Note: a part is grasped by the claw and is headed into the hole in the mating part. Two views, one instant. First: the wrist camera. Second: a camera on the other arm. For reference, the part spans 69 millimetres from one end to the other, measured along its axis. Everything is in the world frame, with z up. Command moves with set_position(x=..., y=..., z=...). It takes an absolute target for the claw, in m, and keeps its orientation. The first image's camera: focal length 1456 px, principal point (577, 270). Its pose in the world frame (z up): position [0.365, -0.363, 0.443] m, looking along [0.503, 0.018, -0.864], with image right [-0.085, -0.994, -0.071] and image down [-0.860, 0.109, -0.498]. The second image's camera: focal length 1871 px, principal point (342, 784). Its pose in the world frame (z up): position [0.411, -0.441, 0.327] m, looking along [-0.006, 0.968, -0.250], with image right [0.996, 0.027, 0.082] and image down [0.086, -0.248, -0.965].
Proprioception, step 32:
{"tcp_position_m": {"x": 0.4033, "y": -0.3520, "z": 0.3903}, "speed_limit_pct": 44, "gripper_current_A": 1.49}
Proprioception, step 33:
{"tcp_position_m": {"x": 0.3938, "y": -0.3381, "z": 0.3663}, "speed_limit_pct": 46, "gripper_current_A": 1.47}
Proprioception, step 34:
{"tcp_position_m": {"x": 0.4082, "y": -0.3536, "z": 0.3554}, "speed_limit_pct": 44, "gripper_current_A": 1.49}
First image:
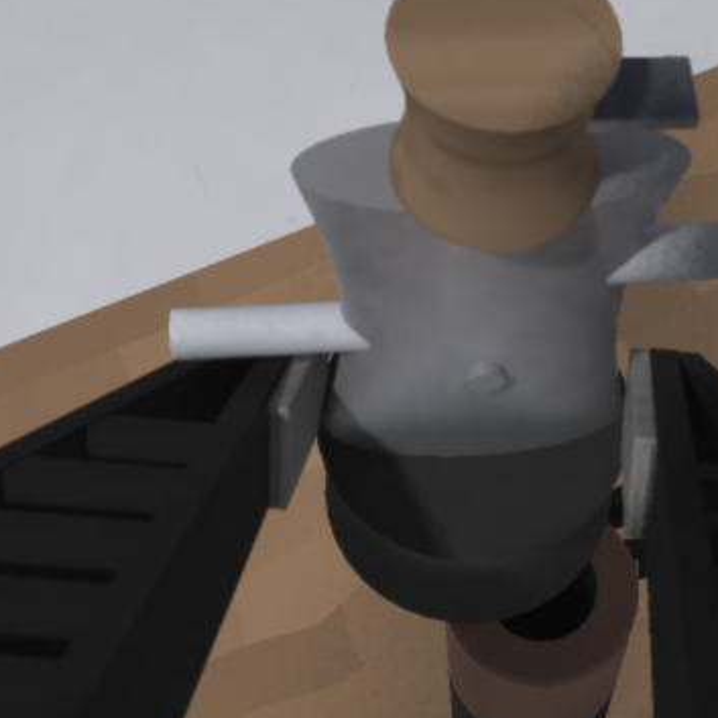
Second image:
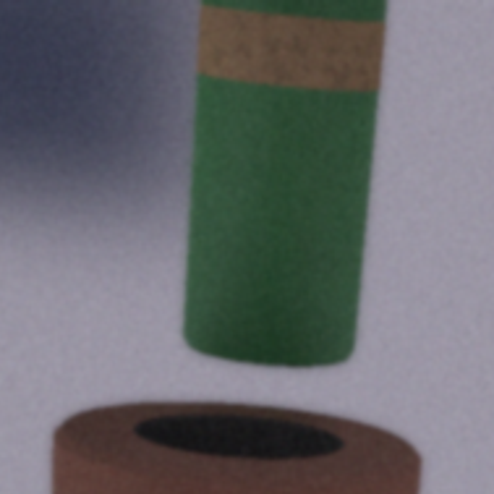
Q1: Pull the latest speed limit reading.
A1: 44%

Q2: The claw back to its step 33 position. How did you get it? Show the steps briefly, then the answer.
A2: Now at {"x": 0.4082, "y": -0.3536, "z": 0.3554}
Move by {"x": -0.0144, "y": 0.0155, "z": 0.0109}
x: 0.4082 - 0.0144 = 0.3938
y: -0.3536 + 0.0155 = -0.3381
z: 0.3554 + 0.0109 = 0.3663
Answer: set_position(x=0.3938, y=-0.3381, z=0.3663)

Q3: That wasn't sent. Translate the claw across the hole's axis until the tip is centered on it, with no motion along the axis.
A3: set_position(x=0.4076, y=-0.3603, z=0.3545)

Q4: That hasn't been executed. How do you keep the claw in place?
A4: set_position(x=0.4082, y=-0.3536, z=0.3554)
